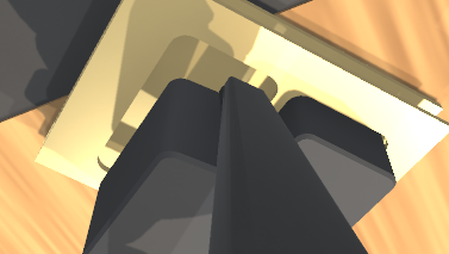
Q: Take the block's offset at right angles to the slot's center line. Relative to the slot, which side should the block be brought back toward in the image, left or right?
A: Left
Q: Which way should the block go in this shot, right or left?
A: It should go left.
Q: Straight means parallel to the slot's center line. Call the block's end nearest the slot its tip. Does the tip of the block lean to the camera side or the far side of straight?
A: It leans to the camera side, by 9°.
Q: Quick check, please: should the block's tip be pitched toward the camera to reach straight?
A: No
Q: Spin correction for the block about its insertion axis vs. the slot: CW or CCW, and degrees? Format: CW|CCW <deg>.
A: CW 2
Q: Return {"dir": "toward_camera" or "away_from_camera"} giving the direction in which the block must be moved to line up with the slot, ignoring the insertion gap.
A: {"dir": "toward_camera"}
